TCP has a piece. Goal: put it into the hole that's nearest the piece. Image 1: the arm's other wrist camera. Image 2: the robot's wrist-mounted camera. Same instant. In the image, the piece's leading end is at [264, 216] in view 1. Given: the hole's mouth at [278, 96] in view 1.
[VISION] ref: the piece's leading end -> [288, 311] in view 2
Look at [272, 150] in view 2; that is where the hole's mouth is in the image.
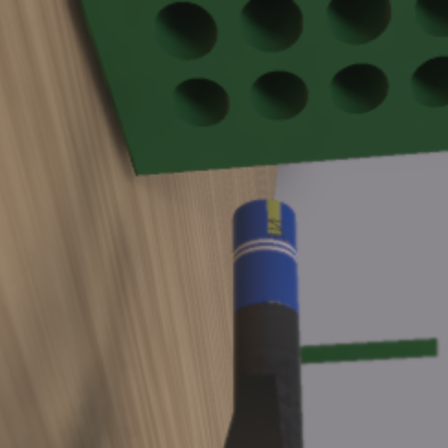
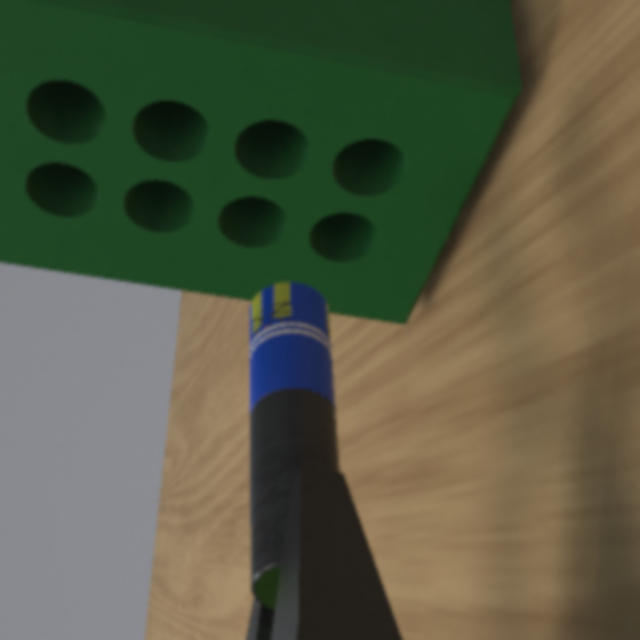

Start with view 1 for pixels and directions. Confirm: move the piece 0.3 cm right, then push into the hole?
No. Swing the piece's tail end 8° closer to the camera, pivoting on its leading end. Then make that move, and slide it straight in.
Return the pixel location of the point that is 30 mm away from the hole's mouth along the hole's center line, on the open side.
[280, 220]
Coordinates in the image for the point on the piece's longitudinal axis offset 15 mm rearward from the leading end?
[265, 296]
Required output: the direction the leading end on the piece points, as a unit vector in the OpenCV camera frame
[-0.02, -0.94, 0.35]
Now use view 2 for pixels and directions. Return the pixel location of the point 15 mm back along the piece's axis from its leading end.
[292, 394]
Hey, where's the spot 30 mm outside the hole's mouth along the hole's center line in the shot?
[269, 313]
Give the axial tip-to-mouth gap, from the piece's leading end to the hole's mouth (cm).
2.9
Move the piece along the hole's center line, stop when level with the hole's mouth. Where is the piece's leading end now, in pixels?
[289, 154]
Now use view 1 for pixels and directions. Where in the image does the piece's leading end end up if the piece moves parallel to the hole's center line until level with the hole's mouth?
[264, 97]
